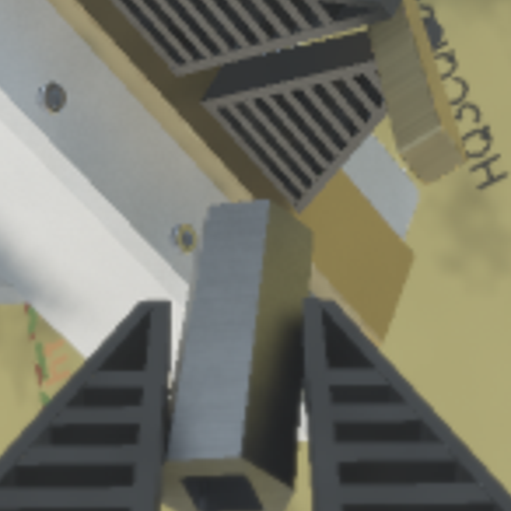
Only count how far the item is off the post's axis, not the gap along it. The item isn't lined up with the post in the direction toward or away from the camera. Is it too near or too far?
Too far
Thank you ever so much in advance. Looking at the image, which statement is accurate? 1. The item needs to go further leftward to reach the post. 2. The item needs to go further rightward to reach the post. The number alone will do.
2
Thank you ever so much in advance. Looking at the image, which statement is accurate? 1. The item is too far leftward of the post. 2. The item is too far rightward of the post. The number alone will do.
1
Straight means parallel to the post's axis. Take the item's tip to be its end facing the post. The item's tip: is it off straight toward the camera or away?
Toward, by 11.5°.
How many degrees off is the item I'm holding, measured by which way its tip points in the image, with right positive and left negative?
8.7°
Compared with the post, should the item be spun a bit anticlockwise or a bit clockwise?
anticlockwise
